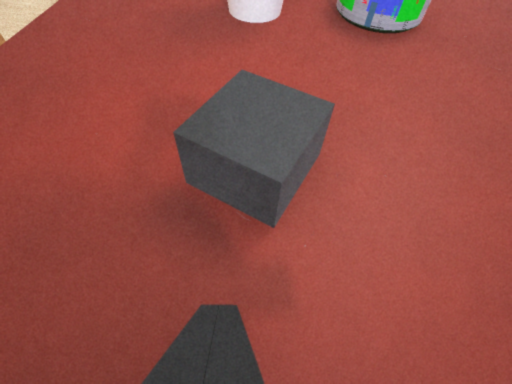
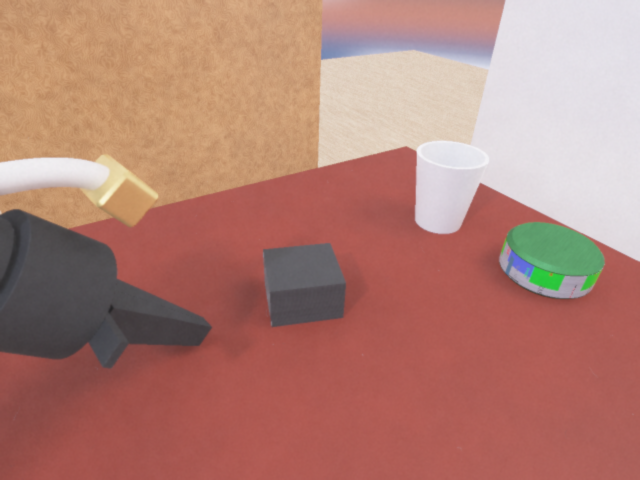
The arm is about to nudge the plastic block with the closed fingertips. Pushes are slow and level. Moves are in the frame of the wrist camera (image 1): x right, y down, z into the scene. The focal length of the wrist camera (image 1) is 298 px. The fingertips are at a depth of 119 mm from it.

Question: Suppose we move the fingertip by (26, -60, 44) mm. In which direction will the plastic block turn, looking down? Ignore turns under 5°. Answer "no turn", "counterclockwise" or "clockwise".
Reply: counterclockwise

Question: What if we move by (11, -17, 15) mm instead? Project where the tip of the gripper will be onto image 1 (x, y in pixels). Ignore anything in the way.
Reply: (247, 271)

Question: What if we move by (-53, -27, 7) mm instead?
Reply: (97, 253)
